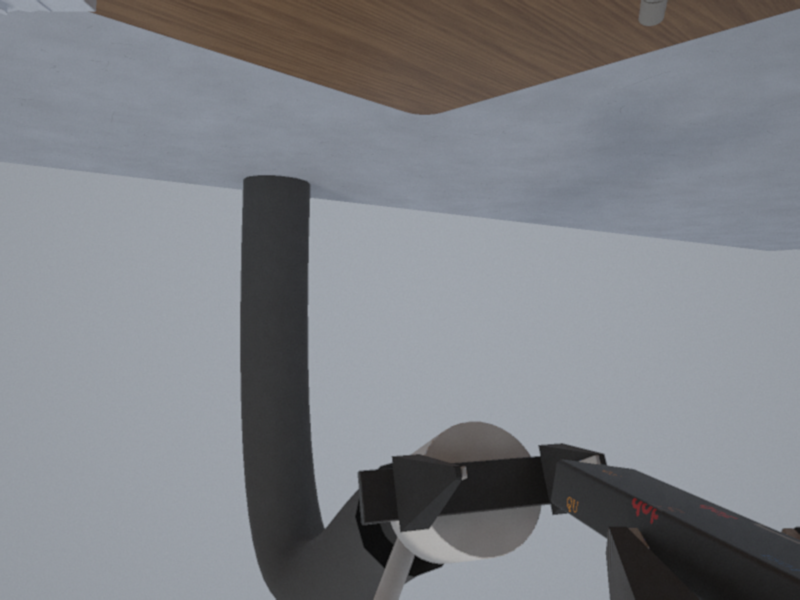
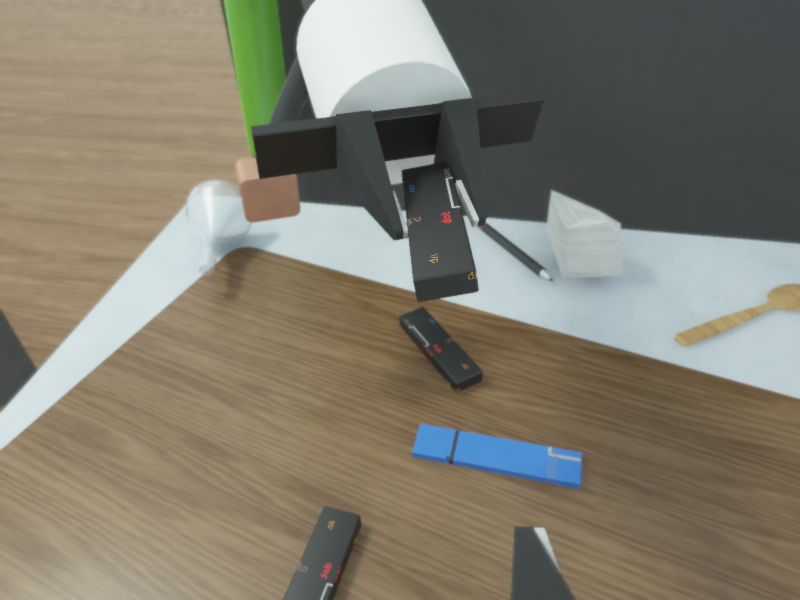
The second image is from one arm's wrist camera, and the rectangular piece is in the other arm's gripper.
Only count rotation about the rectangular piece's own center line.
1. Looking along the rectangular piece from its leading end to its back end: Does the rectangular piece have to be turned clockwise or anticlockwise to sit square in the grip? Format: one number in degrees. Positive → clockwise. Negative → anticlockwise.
+10
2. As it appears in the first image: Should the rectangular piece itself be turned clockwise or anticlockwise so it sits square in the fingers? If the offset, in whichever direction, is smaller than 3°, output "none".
anticlockwise
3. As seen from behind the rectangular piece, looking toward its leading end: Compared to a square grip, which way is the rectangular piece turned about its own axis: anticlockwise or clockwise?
clockwise
